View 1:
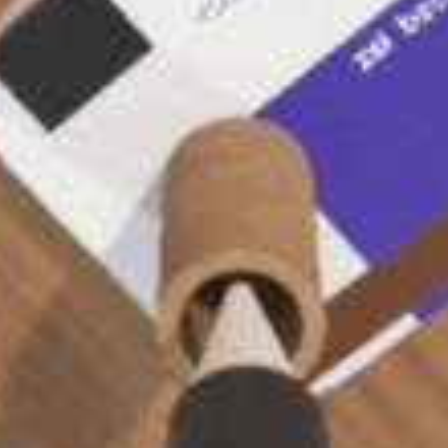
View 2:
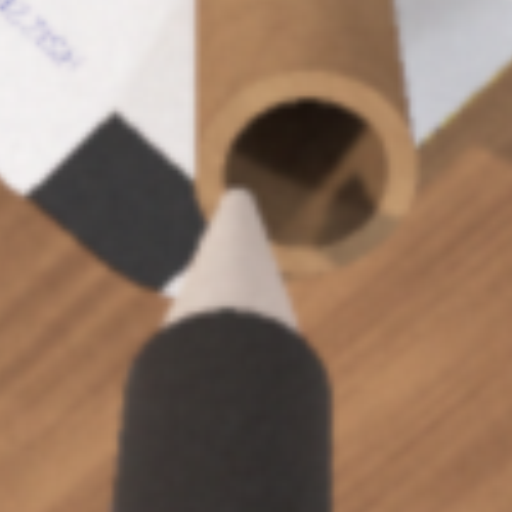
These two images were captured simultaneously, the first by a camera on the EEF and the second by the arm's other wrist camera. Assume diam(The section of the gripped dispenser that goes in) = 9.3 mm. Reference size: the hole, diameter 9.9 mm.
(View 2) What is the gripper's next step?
Move the gripped dispenser 4 mm right. Then push it straight in.
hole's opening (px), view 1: (240, 327)
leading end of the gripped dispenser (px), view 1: (239, 295)
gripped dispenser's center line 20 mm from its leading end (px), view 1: (246, 415)
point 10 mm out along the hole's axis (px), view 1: (242, 388)
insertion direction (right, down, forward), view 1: [0.00, -0.54, 0.84]
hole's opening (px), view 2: (305, 174)
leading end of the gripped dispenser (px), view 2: (237, 203)
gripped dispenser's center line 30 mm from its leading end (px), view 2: (224, 467)
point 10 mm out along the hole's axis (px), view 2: (311, 252)
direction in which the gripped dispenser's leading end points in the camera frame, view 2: [0.07, -0.57, 0.82]
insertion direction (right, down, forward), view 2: [0.04, -0.58, 0.82]
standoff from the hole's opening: 3 mm
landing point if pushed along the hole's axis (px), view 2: (237, 182)
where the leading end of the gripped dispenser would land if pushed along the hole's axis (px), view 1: (239, 279)
